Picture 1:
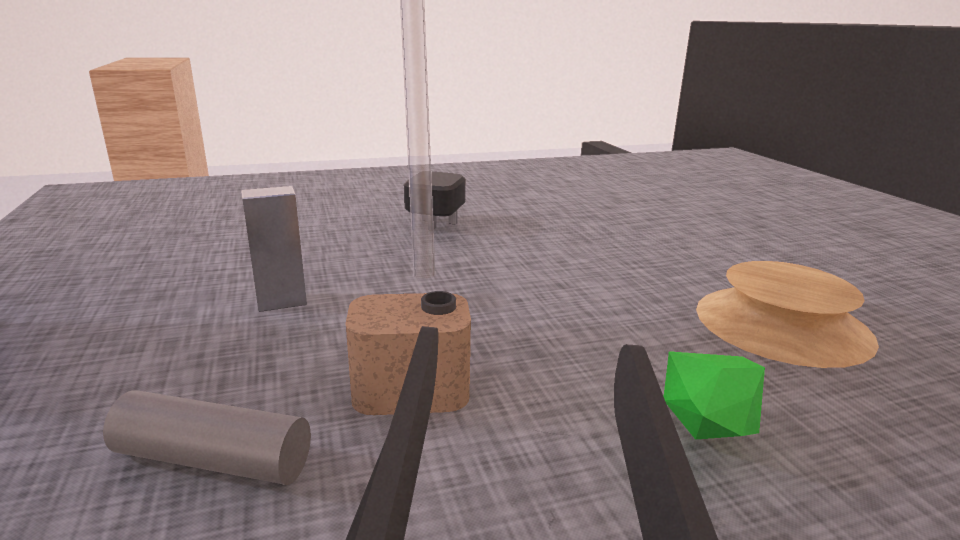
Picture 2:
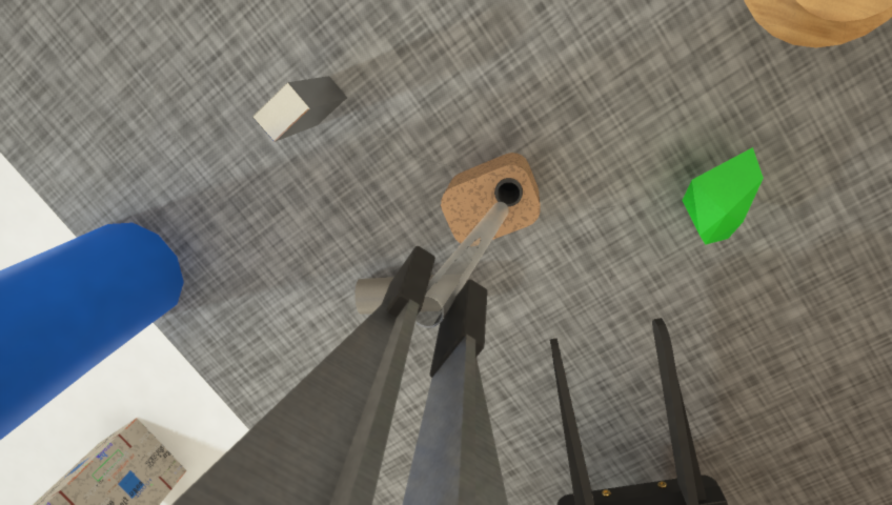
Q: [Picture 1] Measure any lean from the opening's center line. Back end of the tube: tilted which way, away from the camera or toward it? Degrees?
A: Away from the camera, 7°
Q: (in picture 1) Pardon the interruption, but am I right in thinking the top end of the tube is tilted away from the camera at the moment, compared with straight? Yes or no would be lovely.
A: Yes
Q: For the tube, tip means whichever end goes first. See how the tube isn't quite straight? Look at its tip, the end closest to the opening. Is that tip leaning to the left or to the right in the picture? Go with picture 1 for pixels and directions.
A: Right
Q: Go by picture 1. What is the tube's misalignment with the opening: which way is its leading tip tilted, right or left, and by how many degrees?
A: Right, 2 degrees
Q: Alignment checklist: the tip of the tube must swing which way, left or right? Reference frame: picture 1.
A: left
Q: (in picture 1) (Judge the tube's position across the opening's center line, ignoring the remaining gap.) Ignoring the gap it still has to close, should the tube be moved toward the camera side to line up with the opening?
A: No
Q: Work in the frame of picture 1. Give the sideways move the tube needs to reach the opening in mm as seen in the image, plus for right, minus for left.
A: +5.7 mm
